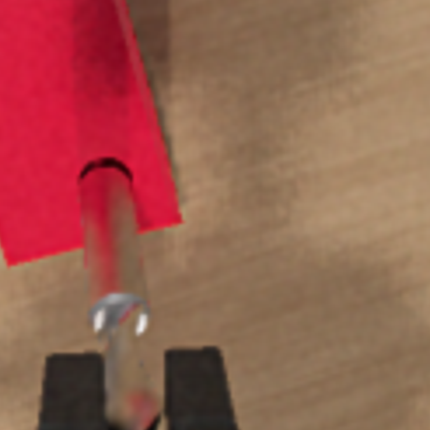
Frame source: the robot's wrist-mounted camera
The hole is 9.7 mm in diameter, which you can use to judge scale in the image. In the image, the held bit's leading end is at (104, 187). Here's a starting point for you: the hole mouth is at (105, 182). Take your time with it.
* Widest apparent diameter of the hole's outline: 56 px
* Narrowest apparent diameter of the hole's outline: 51 px
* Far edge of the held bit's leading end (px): (105, 204)
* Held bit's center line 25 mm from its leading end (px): (114, 271)
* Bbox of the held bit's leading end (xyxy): [83, 169, 125, 204]
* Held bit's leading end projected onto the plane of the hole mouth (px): (104, 182)
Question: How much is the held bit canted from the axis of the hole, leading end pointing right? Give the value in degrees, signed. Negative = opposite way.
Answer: -2
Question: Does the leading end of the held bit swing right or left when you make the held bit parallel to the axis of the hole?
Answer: Right
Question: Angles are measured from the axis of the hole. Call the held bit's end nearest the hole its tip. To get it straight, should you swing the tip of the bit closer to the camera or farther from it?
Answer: farther
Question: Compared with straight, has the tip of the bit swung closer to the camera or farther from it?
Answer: closer
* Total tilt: 9 deg
